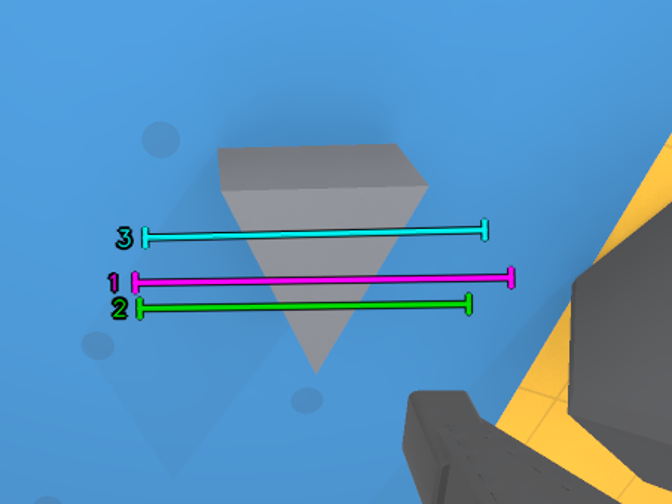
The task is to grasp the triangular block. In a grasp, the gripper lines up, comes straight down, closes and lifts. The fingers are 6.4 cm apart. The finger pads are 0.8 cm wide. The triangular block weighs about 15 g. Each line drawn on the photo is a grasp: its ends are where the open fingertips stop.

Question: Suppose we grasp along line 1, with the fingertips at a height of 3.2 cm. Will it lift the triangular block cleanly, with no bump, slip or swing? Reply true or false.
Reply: false
